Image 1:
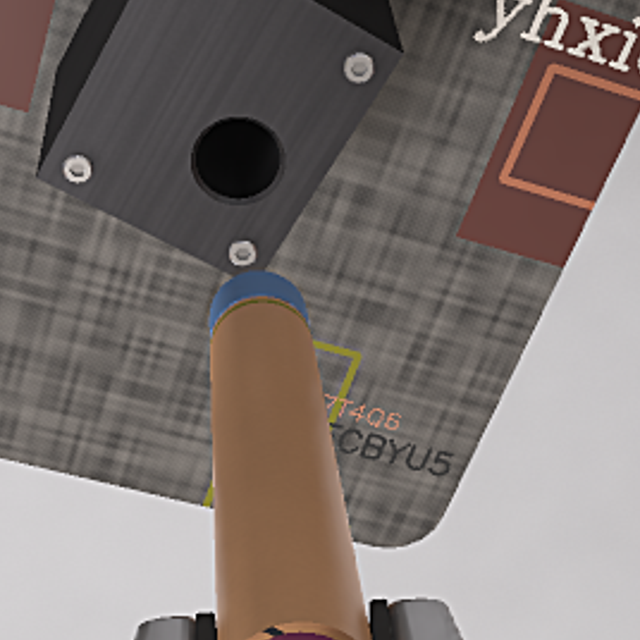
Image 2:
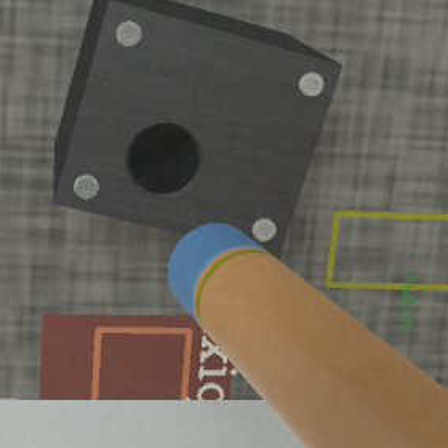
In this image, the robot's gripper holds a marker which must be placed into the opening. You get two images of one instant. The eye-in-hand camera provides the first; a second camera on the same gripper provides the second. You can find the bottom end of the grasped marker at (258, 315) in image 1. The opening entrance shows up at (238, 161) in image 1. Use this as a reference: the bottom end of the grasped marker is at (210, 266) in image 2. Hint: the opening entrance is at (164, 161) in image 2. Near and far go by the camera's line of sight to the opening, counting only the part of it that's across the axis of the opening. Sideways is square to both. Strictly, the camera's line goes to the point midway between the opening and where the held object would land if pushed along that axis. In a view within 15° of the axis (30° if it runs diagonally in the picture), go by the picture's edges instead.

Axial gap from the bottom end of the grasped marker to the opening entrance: 54 mm
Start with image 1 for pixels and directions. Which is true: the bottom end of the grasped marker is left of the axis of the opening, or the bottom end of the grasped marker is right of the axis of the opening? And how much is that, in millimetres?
2 mm right
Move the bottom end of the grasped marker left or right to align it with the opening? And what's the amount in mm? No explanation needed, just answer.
2 mm left
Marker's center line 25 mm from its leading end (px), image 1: (264, 377)
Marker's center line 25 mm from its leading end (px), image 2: (277, 329)
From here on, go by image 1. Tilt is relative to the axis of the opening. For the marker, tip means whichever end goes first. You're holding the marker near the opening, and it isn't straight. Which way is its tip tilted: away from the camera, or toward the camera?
away
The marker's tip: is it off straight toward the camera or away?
Away, by 11°.
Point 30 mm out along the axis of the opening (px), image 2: (183, 206)
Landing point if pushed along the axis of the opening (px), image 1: (248, 158)
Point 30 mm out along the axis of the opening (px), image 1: (242, 241)
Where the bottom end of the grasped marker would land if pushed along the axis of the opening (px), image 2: (169, 168)
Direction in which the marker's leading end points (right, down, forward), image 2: [-0.31, -0.20, 0.93]
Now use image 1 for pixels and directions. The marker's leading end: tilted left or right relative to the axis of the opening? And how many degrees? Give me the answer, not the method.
1° left
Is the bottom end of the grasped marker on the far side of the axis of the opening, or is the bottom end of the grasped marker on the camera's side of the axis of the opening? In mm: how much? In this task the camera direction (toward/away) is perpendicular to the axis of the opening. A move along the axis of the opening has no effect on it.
0 mm
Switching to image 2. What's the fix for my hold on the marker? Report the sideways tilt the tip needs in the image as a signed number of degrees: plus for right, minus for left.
11°
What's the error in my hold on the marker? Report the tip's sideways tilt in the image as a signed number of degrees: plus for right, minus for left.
-11°
